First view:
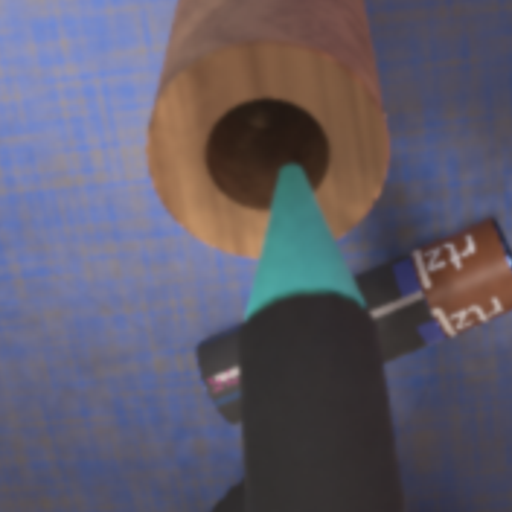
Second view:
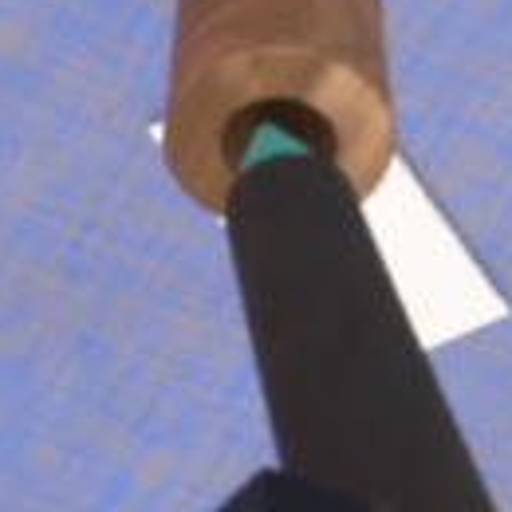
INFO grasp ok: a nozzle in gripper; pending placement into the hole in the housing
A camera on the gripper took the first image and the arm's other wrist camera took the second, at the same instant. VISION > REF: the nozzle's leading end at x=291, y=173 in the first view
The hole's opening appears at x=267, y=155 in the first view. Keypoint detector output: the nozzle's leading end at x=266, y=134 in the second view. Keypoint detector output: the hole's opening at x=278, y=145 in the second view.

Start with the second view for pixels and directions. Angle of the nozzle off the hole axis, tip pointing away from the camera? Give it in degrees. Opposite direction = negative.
16
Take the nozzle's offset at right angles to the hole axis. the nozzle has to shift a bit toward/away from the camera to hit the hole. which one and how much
away, 2.3 mm
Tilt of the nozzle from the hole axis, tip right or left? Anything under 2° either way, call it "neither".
Left
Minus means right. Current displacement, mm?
1.2 mm
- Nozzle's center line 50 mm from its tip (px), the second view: x=340, y=364
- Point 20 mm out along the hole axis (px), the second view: x=278, y=271
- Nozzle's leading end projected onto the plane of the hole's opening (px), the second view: x=267, y=127
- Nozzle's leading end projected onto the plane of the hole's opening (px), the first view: x=291, y=167
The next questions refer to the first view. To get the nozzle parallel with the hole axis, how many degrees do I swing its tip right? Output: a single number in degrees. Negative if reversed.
3
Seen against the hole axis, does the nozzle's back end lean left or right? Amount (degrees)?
Right, 3°
